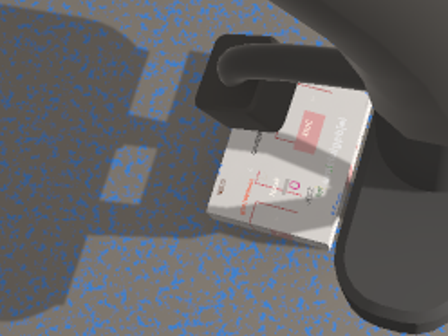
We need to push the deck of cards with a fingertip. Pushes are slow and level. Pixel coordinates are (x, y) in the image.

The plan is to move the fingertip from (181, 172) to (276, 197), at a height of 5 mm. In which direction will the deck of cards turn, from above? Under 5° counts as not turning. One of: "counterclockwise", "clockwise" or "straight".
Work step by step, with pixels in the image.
In the image, it goes mostly right.
The center of mass is at (293, 149).
The push's line passes below the center of mass.
Pushing right, below the center of mass, turns it counterclockwise.
Answer: counterclockwise
